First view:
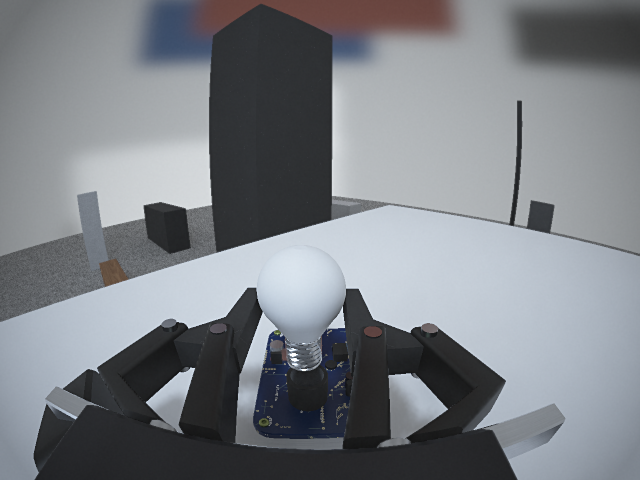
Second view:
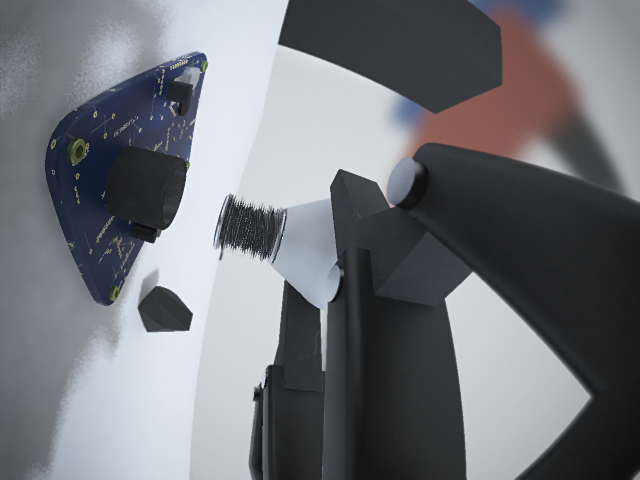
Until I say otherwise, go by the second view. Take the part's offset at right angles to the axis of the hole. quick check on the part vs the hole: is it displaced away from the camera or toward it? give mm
toward the camera, 4.3 mm
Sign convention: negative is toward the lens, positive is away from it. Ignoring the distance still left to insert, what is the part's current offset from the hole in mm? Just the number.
-4.3
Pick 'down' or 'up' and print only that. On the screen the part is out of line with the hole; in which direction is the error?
down
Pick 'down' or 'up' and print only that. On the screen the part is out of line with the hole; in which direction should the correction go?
up
